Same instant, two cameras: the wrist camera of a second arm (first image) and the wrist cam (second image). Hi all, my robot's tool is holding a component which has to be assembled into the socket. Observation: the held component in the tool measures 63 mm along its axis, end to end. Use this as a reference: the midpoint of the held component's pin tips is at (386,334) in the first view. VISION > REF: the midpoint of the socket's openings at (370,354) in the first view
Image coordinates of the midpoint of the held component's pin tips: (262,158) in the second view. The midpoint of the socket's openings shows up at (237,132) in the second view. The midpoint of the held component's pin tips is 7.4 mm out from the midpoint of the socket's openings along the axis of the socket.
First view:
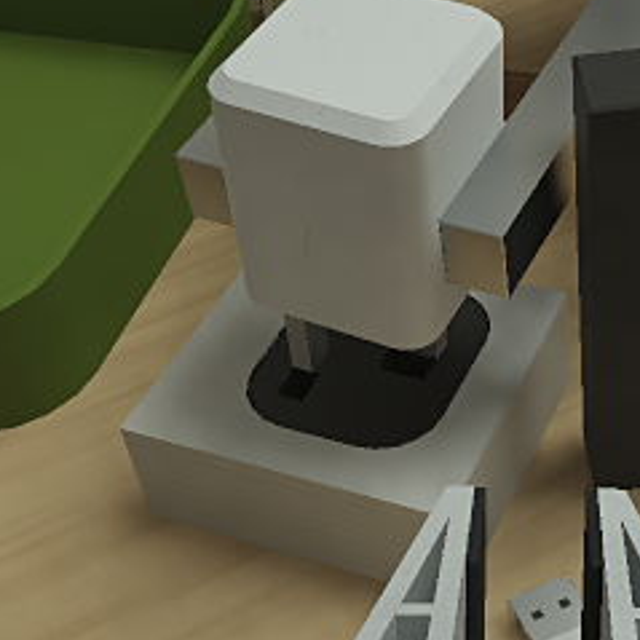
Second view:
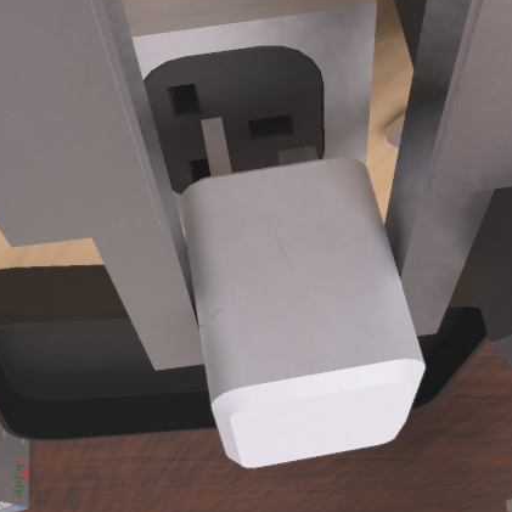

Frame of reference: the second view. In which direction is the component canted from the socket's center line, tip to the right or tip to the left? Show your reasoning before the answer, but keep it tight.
Tip at (262,158)
50 mm back along its center line: (306,364)
If it were straight, that would be at (294,366)
The difference has a component of 13.0 px to the right
At about 5.32 px/mm, that's 13.0 / 5.32 = 2.4 mm
Its back end leans asin(2.4 / 50) = 3° that way, so its tip points to the left
Final answer: Left

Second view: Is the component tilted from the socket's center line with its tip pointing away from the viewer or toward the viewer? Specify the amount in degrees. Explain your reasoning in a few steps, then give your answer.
If it were straight, the component would be seen about 49° from end-on
It's seen about 49° from end-on
Its back end leans 49 - 49 = 0°
Final answer: 0°

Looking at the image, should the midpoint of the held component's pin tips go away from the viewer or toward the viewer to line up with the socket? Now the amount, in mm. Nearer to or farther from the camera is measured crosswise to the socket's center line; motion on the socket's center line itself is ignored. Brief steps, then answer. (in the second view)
The second view: tip at (262,158), socket at (237,132)
The first view: tip at (386,334), socket at (370,354)
Let g be the gap along the axis, d the offset away from the second view's camera, and s the offset to the right in the second view
s ≈ 4.5 mm
In the second view it looks 5.9 mm out along the axis: 0.73 g + 0.68 d - 0.01 s = 5.9
In the first view it looks 3.1 mm out along the axis: 0.72 g - 0.59 d - 0.37 s = 3.1
Solving: g = 7.3 mm, d = 0.9 mm
Final answer: 0.9 mm toward

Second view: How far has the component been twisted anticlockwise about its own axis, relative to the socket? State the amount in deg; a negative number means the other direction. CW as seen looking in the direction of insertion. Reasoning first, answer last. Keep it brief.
Across its tip, its midline runs from (209,166) to (314,150)
Matched to the socket, that would run from (209,167) to (314,148)
So it's rolled about 2° clockwise
Final answer: -2

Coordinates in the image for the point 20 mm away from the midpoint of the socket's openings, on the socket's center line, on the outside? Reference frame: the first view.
(356,275)

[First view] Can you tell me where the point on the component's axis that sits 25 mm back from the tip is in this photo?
(376,231)

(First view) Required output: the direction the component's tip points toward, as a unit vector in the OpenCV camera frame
[-0.02, 0.68, 0.73]

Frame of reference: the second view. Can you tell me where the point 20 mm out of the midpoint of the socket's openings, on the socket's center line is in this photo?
(247,206)

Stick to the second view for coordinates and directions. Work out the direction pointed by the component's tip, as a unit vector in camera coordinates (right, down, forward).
[-0.19, -0.90, 0.40]

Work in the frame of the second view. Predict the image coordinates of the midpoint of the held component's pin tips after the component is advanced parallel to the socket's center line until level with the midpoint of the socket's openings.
(258,132)

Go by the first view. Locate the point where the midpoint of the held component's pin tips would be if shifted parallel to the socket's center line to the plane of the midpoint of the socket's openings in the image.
(390,363)

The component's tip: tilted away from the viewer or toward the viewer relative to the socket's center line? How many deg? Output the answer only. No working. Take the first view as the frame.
1° away

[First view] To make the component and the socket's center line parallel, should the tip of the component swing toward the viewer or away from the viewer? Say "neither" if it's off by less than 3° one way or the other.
neither

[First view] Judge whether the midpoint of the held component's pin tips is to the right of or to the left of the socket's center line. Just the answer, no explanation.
Right
